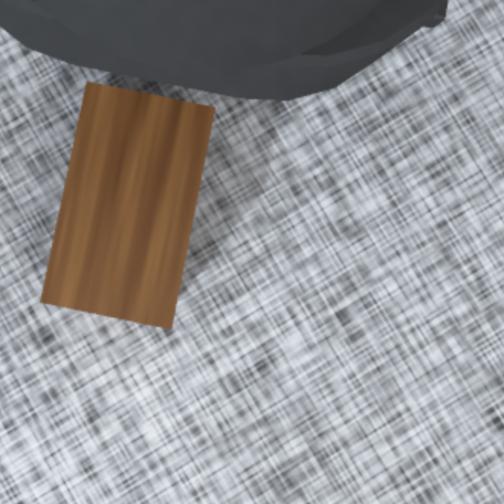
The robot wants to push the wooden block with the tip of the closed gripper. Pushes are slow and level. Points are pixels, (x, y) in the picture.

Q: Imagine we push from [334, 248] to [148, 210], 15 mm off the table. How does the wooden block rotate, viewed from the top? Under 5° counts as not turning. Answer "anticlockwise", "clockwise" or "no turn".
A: no turn
